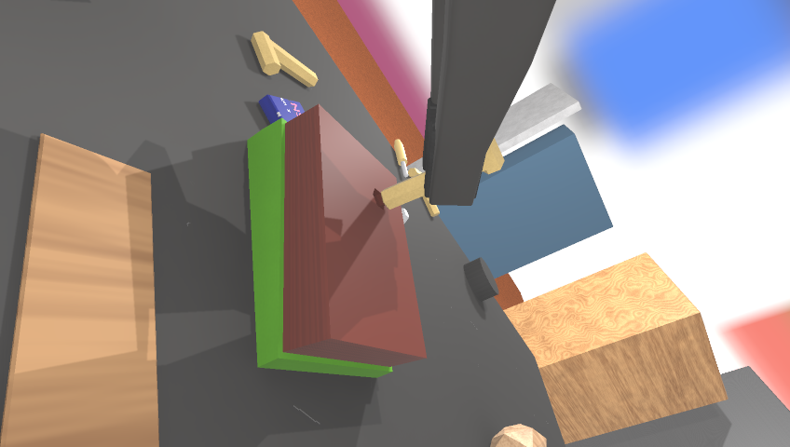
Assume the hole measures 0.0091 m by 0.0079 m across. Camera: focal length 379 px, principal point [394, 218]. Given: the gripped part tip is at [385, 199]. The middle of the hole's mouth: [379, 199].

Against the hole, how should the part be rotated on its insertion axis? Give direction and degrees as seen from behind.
Anticlockwise 17°

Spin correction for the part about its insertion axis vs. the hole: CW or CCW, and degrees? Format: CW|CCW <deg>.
CCW 17

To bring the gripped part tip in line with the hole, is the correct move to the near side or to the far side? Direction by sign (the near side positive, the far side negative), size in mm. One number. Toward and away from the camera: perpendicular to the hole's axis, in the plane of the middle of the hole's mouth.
2.0

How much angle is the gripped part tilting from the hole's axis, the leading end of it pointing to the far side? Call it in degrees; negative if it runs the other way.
-1

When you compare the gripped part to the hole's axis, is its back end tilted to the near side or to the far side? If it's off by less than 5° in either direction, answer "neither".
neither

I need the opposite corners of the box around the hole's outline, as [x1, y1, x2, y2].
[373, 188, 384, 209]

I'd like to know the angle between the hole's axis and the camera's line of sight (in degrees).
67°

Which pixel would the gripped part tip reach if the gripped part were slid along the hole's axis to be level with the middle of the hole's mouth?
[382, 201]

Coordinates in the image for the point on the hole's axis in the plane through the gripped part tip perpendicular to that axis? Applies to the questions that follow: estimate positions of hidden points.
[382, 197]

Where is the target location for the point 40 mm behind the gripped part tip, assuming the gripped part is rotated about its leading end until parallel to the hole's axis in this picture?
[483, 157]
